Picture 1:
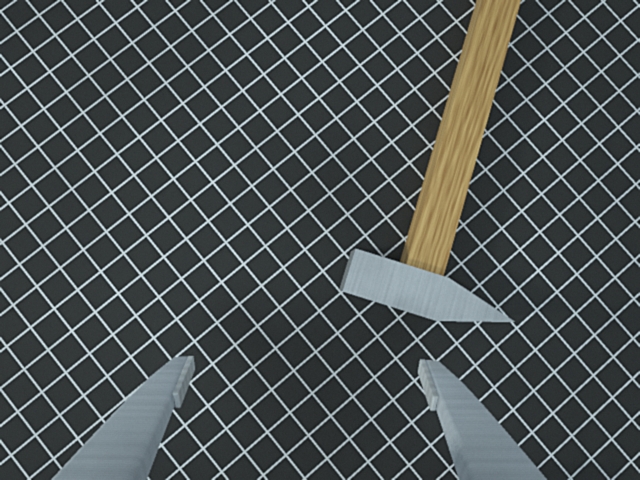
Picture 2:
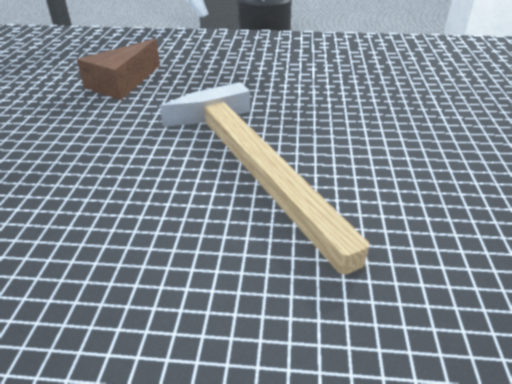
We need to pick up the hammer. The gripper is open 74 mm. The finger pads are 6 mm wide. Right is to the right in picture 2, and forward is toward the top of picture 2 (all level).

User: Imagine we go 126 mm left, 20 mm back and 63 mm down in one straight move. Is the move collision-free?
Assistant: Yes.
